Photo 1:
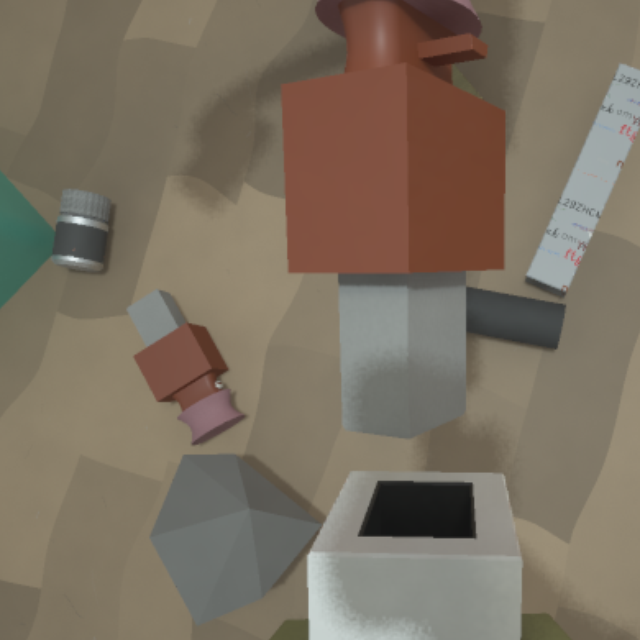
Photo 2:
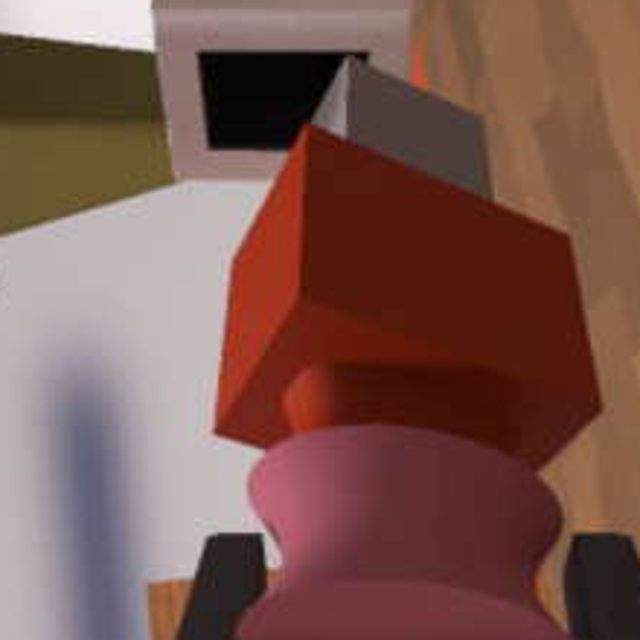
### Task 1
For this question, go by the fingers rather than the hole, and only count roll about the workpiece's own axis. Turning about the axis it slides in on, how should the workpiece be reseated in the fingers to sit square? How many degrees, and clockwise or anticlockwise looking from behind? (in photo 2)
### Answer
27 degrees anticlockwise
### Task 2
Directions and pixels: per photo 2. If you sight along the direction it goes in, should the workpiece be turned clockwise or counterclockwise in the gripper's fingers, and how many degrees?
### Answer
Counterclockwise, 27 degrees
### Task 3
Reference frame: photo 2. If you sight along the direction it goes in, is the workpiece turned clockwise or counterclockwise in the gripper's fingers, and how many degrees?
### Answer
Clockwise, 27 degrees
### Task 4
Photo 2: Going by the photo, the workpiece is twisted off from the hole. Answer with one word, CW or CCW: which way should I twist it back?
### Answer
CCW
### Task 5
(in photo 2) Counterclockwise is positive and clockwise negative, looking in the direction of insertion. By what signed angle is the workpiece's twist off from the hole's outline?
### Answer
-26°
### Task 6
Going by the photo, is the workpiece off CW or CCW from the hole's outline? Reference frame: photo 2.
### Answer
It's off 26° CW.
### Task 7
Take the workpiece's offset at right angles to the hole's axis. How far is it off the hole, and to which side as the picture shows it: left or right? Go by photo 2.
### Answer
14.3 mm to the right
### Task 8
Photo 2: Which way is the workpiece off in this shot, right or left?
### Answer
It's off to the right.
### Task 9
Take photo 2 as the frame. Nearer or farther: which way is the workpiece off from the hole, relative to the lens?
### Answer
Nearer
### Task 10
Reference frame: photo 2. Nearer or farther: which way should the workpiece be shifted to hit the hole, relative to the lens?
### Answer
Farther
